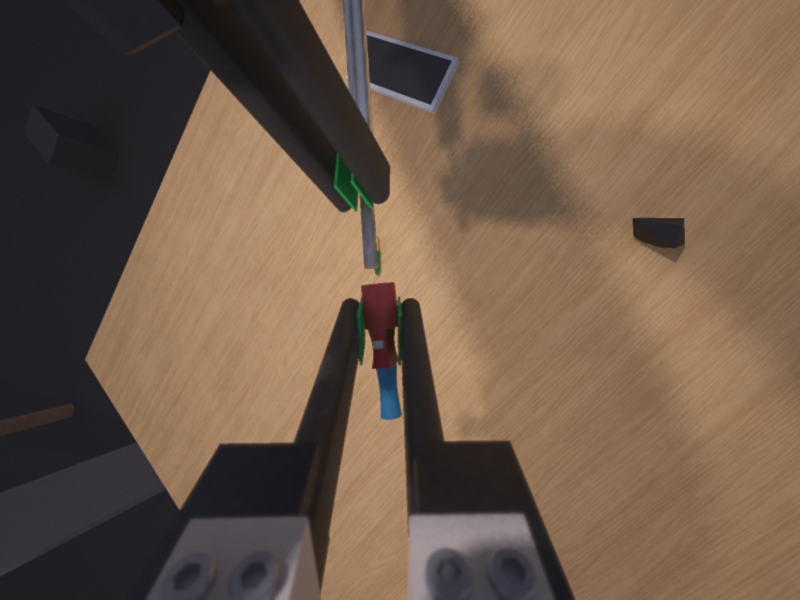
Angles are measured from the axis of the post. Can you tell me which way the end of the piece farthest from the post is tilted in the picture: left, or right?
Right
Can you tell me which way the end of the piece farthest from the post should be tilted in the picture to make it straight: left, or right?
Left
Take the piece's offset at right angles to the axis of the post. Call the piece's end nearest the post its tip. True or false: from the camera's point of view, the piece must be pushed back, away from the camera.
True
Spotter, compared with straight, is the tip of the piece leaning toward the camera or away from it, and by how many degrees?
Toward the camera, 8°
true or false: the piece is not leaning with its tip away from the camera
true
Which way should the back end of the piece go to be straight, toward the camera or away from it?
Toward the camera, by 8°.
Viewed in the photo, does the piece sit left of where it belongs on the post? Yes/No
No
